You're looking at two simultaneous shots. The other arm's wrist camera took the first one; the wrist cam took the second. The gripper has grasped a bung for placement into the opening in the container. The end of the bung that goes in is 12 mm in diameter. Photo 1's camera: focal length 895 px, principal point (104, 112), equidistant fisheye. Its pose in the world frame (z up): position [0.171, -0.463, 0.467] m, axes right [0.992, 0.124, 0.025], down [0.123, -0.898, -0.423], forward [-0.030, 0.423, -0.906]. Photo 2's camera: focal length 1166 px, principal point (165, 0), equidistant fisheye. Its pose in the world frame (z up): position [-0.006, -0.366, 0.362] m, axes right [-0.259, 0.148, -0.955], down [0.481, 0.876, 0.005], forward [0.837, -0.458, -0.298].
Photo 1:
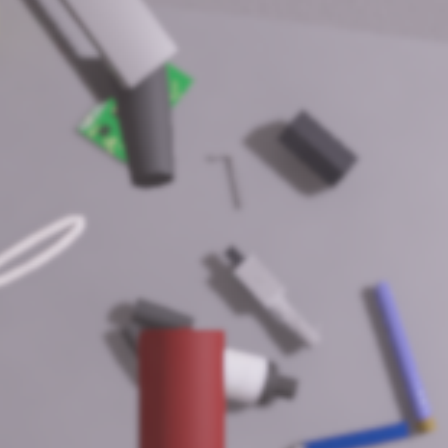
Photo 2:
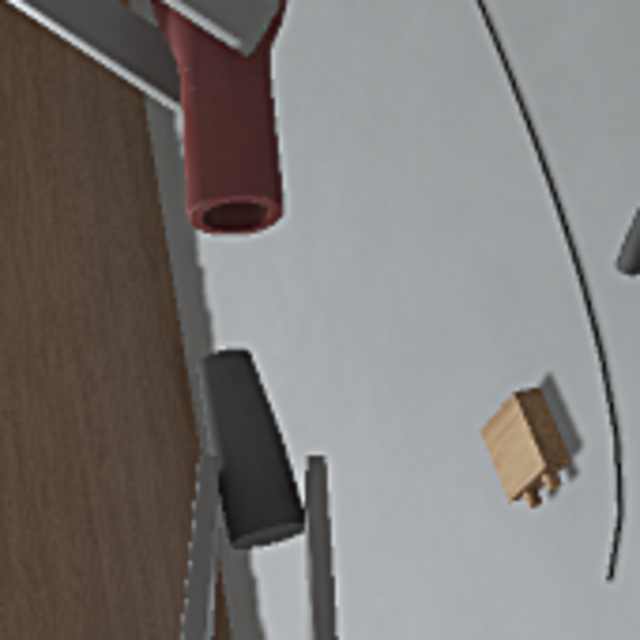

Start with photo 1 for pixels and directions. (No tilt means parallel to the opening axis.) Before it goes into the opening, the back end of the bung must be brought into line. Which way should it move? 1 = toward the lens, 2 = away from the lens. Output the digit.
1
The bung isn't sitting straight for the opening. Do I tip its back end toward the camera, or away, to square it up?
Toward
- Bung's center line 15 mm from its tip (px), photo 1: (144, 114)
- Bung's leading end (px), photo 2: (224, 359)
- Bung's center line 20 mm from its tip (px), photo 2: (252, 470)
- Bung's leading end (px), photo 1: (152, 180)
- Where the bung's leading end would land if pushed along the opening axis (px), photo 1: (152, 329)
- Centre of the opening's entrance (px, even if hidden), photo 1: (182, 330)
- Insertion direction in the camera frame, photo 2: [-0.04, -0.81, 0.59]
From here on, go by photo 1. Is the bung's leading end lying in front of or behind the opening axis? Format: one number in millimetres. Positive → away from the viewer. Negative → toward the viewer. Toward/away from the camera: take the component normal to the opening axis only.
-6.8
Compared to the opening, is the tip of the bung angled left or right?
Right.
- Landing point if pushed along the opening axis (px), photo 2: (213, 198)
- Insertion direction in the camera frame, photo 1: [-0.01, 0.96, -0.29]
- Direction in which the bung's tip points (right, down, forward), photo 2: [-0.21, -0.75, 0.63]
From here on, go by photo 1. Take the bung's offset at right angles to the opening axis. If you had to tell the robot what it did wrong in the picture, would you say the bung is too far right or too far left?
I'd say it's too far left.
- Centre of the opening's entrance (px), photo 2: (236, 216)
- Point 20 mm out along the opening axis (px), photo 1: (182, 235)
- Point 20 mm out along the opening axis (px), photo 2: (244, 318)
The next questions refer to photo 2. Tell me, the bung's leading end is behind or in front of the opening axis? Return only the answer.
In front
